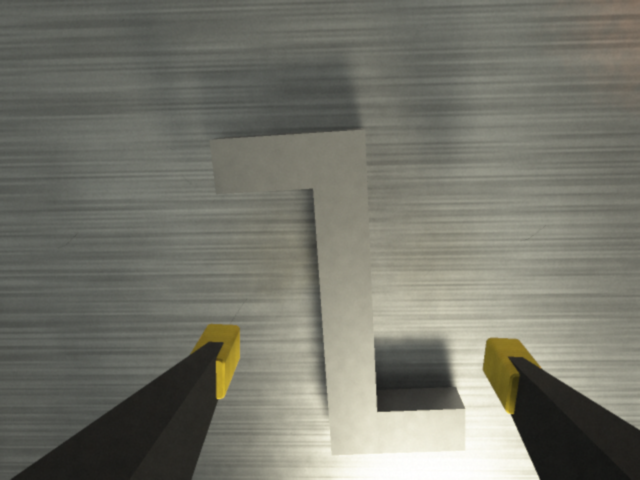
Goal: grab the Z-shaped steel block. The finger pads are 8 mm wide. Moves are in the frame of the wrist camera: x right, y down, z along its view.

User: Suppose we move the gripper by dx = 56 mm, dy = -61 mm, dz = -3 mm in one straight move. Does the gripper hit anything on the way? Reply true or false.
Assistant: false
